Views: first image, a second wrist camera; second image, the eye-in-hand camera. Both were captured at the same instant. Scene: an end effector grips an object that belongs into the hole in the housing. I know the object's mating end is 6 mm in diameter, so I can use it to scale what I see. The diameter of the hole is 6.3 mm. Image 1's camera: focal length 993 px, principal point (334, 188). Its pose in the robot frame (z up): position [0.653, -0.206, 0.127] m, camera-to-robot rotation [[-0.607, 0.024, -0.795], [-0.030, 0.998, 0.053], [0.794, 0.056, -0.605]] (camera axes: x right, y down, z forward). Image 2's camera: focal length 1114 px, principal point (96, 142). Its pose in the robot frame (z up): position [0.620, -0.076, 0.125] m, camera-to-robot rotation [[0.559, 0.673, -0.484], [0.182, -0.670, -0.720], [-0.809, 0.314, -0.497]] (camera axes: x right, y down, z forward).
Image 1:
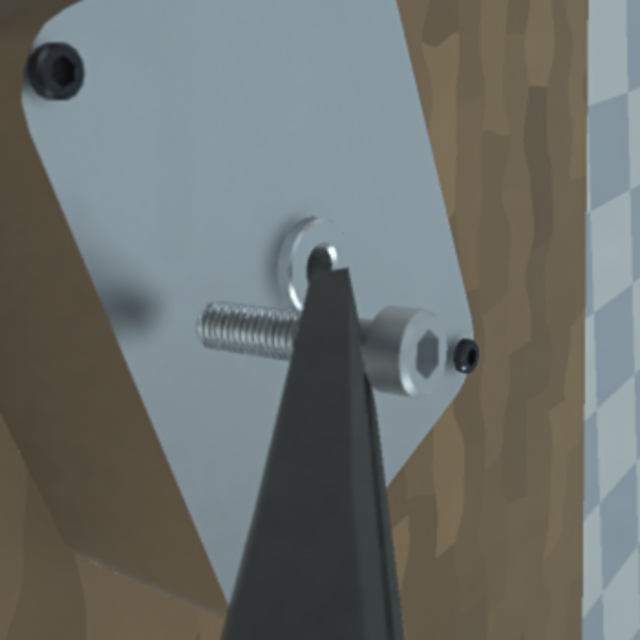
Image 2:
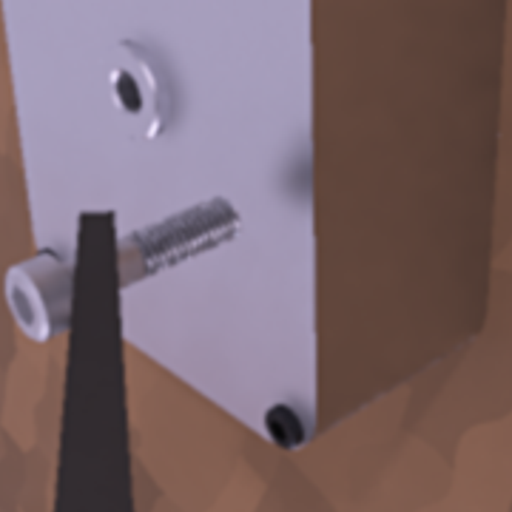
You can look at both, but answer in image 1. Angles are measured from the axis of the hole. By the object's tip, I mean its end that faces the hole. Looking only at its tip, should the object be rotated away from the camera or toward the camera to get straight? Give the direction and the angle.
Away from the camera, 2°

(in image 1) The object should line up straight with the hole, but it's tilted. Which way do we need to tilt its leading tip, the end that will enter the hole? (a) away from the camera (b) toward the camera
a

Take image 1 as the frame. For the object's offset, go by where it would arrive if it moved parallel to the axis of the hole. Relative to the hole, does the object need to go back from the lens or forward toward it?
Back from the lens, 25.4 mm.

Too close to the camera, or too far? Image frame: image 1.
Too close.
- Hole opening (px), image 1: (322, 267)
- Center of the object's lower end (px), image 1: (211, 324)
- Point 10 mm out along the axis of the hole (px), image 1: (378, 275)
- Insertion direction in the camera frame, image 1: [-0.79, -0.06, 0.60]
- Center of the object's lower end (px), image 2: (227, 216)
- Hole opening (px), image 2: (125, 93)
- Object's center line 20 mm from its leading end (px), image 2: (97, 273)
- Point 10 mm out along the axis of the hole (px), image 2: (69, 114)
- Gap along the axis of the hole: 4.1 mm
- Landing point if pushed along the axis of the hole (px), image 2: (250, 205)
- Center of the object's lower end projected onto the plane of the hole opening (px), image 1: (188, 320)

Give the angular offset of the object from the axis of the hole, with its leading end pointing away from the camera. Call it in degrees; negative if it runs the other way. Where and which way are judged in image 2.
-3

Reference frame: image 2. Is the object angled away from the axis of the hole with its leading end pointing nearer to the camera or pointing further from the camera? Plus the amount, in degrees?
3° nearer
